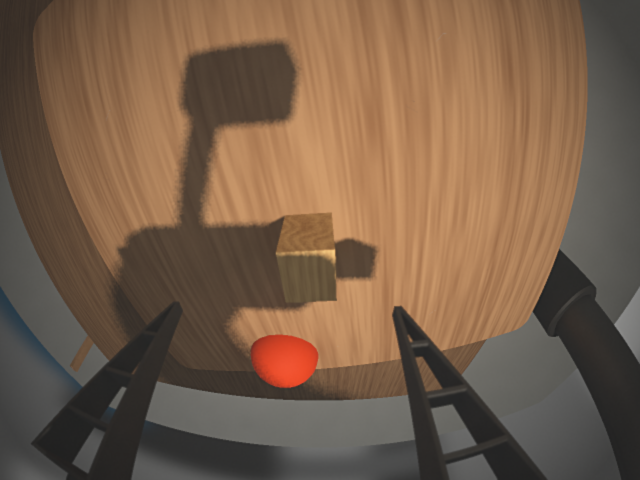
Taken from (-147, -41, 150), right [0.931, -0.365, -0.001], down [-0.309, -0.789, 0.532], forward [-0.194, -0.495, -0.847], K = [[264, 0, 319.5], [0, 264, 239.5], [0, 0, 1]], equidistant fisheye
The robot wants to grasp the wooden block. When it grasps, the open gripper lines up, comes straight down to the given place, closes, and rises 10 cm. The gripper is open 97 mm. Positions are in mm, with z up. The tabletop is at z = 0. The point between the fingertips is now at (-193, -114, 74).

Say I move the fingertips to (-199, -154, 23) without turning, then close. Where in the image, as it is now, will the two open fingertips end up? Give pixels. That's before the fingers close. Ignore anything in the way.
(239, 294) and (380, 294)

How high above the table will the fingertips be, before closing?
23 mm

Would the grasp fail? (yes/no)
yes
